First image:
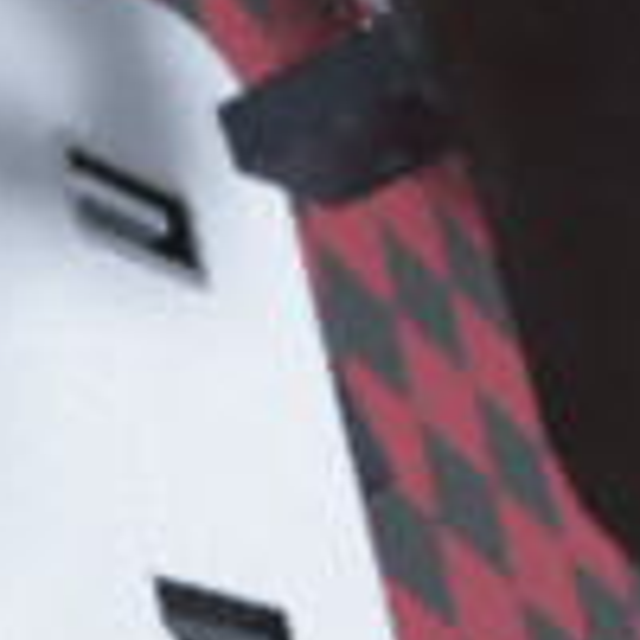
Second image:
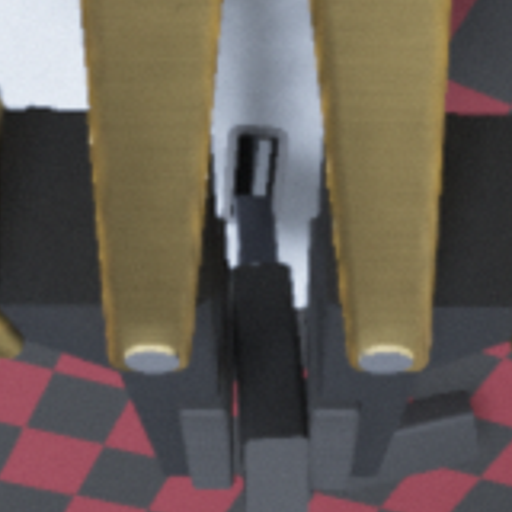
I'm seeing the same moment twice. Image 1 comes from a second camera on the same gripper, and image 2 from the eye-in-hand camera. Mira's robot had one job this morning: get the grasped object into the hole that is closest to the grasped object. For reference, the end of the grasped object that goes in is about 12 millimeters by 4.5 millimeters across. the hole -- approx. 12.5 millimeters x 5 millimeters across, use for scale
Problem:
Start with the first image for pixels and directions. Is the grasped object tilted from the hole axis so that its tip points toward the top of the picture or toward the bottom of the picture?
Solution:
Down

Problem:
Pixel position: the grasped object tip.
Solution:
(274, 161)

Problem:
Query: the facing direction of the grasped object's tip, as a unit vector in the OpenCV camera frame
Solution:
[-0.89, 0.39, 0.26]

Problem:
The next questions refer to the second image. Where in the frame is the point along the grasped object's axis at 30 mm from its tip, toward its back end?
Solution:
(272, 425)

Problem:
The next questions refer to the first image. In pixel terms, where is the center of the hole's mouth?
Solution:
(134, 211)

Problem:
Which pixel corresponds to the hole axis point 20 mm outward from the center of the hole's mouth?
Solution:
(435, 81)

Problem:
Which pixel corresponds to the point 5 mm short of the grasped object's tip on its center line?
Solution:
(348, 124)

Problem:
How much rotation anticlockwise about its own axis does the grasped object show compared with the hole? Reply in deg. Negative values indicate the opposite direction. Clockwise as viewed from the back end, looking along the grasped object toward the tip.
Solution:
6

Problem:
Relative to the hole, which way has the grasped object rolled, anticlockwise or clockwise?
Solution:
Anticlockwise

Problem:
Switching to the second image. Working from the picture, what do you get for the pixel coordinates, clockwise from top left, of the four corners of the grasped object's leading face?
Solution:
(233, 194), (272, 193), (273, 273), (236, 274)

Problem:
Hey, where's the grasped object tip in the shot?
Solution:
(253, 235)

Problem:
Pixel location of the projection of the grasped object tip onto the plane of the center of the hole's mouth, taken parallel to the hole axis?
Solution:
(253, 186)

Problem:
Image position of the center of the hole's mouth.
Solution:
(254, 178)

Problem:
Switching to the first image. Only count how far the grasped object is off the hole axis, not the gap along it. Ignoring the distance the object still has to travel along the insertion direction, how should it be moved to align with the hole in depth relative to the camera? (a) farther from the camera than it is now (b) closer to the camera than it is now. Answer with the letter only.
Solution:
b

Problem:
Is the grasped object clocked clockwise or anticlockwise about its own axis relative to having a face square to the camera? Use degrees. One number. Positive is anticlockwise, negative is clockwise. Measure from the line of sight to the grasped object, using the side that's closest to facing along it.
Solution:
-22

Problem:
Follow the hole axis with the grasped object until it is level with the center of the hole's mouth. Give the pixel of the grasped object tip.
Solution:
(146, 216)
